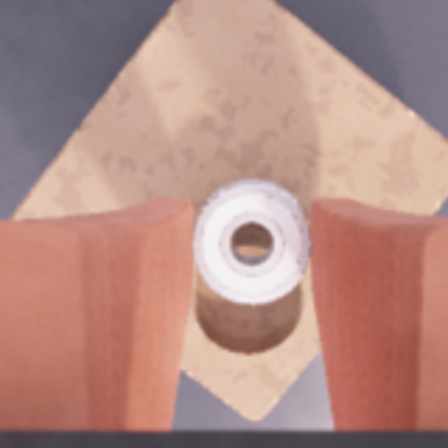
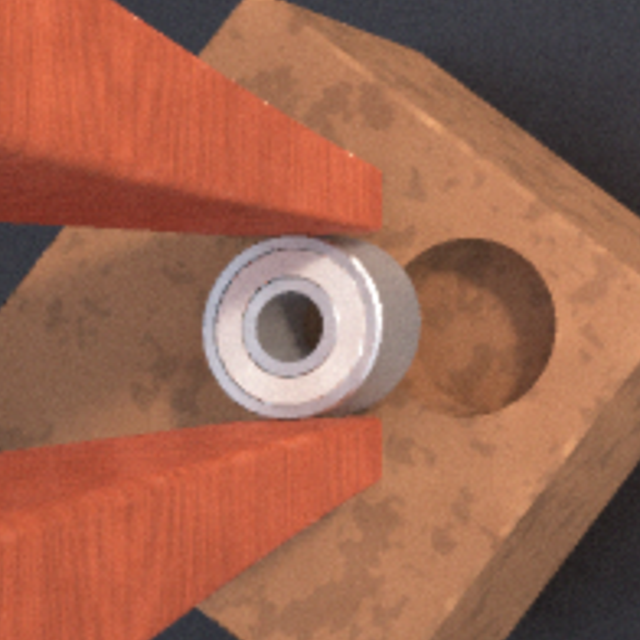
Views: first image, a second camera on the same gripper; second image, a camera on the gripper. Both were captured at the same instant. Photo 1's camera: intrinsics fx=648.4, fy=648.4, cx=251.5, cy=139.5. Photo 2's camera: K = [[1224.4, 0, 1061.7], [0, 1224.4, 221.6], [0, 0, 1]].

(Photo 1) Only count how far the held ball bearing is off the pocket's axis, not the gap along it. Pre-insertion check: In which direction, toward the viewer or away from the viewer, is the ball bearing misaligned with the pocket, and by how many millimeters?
Toward the viewer, 12 mm
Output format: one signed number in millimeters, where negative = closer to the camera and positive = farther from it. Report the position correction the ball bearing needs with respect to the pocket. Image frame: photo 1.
12
